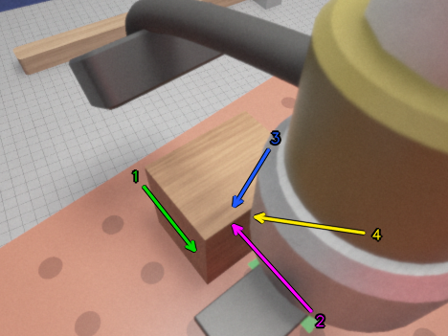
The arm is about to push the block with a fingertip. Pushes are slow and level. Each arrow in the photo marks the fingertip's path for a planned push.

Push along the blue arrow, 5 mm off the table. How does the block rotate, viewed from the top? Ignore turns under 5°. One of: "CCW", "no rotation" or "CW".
no rotation
